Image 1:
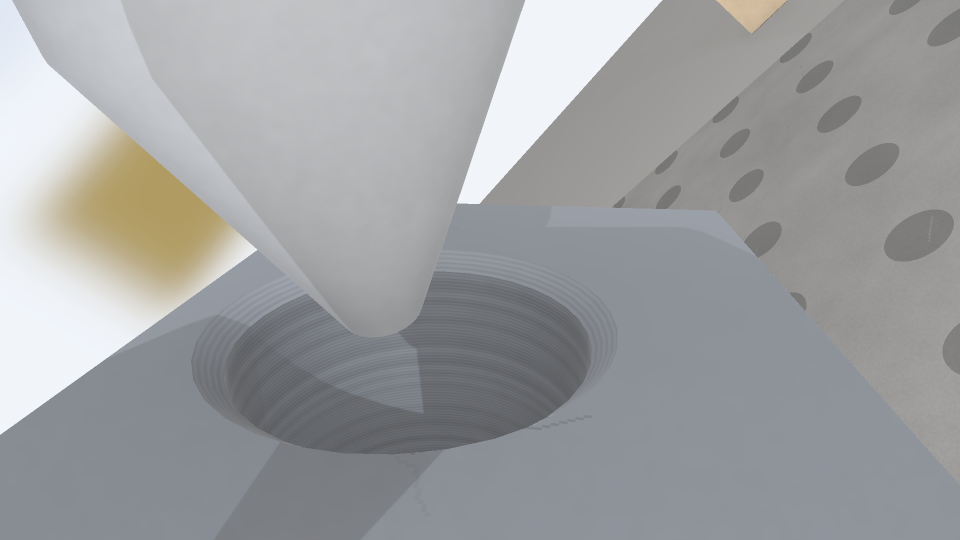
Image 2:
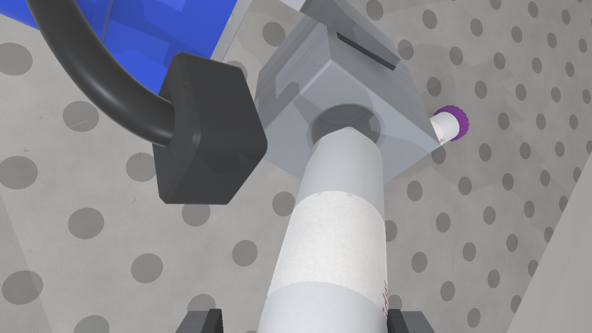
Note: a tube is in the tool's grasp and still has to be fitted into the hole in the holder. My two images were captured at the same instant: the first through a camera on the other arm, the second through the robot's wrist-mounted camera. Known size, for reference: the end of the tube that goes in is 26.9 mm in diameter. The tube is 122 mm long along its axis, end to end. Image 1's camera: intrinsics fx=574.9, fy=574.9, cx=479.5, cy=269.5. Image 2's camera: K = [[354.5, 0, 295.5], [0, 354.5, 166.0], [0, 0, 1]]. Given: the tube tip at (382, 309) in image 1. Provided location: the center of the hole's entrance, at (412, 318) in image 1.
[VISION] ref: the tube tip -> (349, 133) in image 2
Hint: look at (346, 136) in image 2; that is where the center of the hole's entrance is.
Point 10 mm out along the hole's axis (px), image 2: (348, 151)

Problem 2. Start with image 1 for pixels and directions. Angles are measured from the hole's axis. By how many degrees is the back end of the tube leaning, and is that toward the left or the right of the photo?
7°, toward the left.
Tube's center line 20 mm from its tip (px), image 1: (320, 69)
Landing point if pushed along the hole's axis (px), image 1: (383, 320)
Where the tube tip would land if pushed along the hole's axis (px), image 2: (348, 132)

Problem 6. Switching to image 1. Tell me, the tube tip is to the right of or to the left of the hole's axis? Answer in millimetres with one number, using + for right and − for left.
-2

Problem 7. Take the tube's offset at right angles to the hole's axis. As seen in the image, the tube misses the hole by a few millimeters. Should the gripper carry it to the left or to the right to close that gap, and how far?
To the right, 2 mm

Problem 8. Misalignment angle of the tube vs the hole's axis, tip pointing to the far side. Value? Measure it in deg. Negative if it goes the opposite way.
+14

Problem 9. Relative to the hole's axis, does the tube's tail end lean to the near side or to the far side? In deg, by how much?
Near side, 14°
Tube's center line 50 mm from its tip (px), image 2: (339, 206)
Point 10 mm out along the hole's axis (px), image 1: (405, 204)

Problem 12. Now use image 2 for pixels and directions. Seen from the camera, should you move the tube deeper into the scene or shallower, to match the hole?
Deeper

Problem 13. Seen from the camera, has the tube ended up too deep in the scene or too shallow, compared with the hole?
Too shallow
